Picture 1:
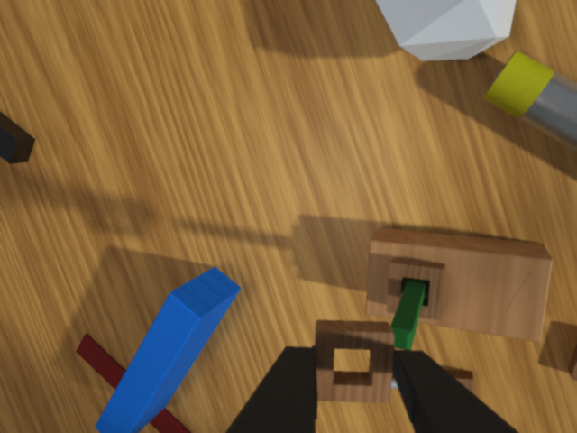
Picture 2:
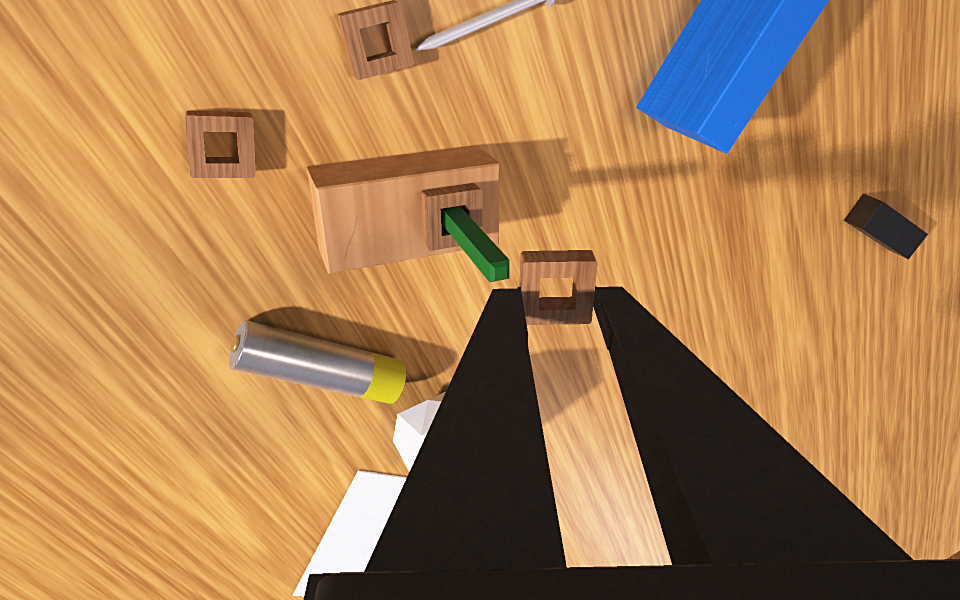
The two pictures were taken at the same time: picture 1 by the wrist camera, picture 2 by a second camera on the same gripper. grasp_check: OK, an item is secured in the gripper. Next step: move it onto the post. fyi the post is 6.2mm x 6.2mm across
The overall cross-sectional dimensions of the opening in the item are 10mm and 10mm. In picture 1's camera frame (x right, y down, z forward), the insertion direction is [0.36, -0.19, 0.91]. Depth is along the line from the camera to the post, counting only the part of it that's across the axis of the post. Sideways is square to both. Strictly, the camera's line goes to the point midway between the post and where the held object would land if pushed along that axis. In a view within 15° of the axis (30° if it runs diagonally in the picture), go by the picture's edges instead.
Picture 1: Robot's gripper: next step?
Tilt the item's tail end 18° left and 6° to the far side, pivoting on its leading end. Move the item 11 mm right and 4 mm to the near side. Then push it straight on.
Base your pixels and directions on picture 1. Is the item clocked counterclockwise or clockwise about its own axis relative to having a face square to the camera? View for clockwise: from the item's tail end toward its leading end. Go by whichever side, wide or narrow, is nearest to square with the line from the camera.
Clockwise
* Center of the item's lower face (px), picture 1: (350, 354)
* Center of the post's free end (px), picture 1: (399, 340)
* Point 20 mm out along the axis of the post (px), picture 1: (388, 377)
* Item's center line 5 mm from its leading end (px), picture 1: (352, 363)
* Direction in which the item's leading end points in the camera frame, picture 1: [0.04, -0.20, 0.98]
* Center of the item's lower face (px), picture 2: (554, 281)
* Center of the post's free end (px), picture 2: (501, 272)
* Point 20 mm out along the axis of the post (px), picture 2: (530, 306)
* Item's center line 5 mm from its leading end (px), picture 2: (557, 290)
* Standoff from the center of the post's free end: 11 mm
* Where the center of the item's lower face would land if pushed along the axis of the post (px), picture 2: (537, 263)
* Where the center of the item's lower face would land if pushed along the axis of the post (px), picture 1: (360, 335)
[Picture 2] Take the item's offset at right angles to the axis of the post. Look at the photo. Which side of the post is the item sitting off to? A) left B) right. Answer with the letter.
B
